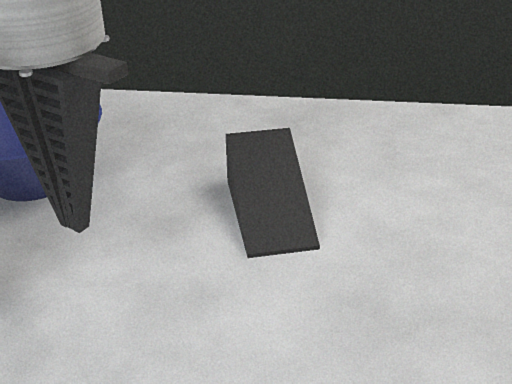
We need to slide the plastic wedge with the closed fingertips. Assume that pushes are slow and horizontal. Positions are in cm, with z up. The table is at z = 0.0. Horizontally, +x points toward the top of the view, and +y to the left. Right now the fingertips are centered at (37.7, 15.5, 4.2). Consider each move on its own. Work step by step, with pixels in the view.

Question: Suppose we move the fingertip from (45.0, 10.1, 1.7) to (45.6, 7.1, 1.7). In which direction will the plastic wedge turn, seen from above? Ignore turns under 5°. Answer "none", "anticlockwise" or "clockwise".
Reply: Center of mass: (266, 186)
Path: (196, 186) to (245, 181)
Looking along the push, its line passes 0.1 cm left of the center of mass.
That leaves almost no lever to turn it.
Answer: none

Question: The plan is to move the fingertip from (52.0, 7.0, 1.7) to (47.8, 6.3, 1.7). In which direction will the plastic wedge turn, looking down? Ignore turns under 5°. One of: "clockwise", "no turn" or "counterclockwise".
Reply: Center of mass: (266, 186)
Path: (248, 132) to (259, 162)
The line of the push goes through the center of mass.
That leaves almost no lever to turn it.
Answer: no turn
